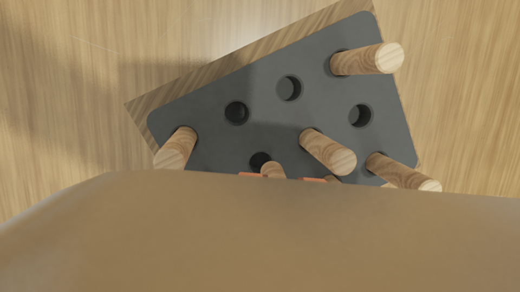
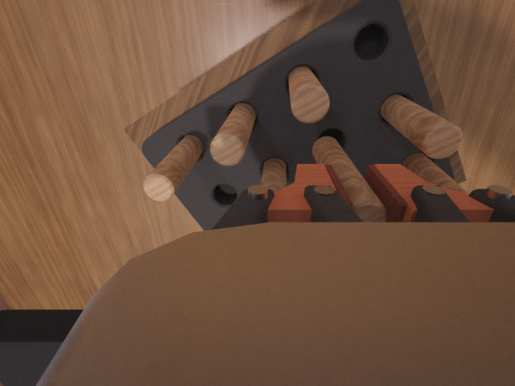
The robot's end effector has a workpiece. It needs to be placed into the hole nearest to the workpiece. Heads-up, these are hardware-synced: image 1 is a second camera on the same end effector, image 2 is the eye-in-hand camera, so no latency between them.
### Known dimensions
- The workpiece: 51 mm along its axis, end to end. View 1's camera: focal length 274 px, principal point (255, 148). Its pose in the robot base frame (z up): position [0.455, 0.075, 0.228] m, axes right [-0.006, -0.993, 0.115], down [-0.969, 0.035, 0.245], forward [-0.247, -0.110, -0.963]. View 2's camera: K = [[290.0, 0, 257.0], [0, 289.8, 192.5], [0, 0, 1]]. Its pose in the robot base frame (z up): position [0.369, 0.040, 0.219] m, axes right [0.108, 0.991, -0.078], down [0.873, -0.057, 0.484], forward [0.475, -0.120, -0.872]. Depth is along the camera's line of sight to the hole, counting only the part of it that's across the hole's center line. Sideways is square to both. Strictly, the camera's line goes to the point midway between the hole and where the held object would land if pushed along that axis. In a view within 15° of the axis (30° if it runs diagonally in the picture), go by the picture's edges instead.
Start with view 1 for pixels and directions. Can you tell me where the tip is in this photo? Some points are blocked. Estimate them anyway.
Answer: (271, 171)

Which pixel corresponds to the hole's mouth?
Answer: (261, 163)

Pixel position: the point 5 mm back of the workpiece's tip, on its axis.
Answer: (272, 174)

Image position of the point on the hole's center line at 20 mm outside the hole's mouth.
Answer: (267, 177)

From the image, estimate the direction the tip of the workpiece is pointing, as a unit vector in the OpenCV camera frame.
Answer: [-0.04, -0.24, 0.97]

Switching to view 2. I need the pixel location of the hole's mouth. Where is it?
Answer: (331, 142)

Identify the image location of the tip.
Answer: (325, 148)

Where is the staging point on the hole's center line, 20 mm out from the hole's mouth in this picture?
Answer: (339, 160)

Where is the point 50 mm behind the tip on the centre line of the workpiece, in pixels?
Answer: (365, 217)

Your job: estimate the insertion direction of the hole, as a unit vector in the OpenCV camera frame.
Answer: [0.08, -0.48, 0.87]

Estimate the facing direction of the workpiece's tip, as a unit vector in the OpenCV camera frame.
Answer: [0.00, -0.49, 0.87]

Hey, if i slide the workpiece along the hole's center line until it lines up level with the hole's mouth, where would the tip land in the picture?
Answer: (322, 141)

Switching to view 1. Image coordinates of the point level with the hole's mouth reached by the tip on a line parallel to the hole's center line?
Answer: (268, 165)

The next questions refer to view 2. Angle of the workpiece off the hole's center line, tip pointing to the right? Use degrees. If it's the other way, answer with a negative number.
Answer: -4.0

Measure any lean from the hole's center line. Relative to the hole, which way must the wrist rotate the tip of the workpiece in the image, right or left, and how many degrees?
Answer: Right, 4.0 degrees

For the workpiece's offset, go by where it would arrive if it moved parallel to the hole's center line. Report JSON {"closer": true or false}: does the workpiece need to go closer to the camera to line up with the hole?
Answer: {"closer": false}

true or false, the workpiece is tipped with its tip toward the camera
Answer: true

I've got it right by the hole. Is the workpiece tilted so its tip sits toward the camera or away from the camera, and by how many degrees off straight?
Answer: Tip toward the camera, 2.1°
